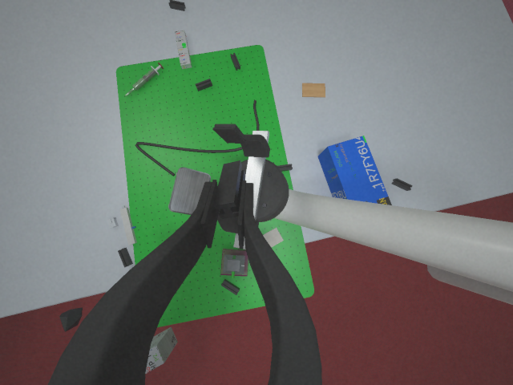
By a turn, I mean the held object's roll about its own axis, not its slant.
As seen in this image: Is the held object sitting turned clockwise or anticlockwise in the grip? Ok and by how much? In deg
17 degrees anticlockwise
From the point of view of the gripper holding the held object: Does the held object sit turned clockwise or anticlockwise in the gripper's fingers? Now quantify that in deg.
17 degrees anticlockwise
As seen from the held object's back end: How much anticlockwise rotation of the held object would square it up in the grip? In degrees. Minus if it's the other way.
-17
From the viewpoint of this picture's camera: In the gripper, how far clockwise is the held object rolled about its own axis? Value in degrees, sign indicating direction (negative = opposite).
-17
